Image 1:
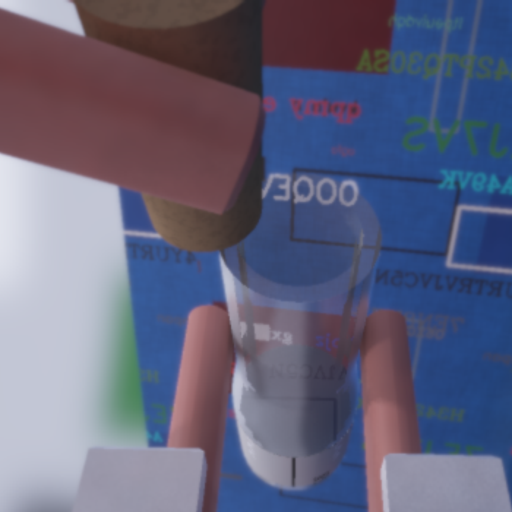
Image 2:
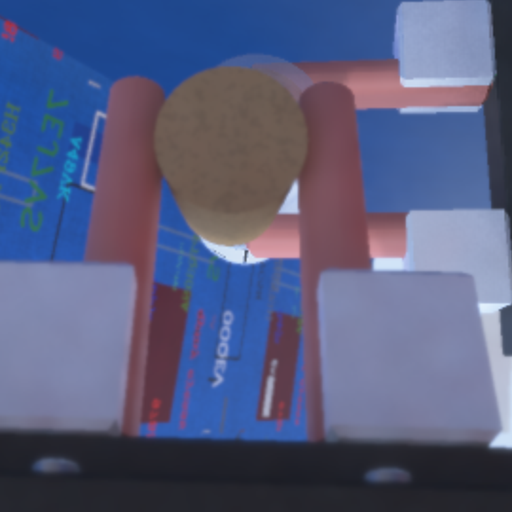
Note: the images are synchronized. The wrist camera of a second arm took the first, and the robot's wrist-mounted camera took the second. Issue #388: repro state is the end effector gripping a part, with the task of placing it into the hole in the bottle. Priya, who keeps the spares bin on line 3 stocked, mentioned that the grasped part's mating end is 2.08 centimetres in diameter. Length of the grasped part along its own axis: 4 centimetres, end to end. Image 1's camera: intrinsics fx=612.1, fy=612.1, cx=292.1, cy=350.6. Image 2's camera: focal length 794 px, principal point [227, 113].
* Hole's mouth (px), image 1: [299, 233]
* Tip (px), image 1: [206, 207]
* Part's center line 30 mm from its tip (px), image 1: [178, 46]
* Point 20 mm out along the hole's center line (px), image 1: [301, 139]
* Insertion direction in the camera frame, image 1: [-0.01, 0.48, 0.88]
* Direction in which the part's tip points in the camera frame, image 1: [-0.01, 0.48, 0.88]
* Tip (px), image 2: [229, 196]
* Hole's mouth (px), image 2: [256, 117]
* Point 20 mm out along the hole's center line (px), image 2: [261, 82]
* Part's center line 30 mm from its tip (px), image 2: [230, 155]
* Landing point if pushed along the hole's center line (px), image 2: [229, 196]
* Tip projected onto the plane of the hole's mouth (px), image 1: [206, 208]
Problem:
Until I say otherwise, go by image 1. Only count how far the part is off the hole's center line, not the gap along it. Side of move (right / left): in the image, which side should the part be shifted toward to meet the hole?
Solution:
Right
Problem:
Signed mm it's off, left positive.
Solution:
15.3 mm
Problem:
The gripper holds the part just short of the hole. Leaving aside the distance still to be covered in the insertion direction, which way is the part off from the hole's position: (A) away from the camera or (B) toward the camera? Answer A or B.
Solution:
A
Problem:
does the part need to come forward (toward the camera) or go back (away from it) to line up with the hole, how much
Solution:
forward, 6.8 mm
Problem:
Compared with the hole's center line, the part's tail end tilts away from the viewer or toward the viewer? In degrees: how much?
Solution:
0 degrees
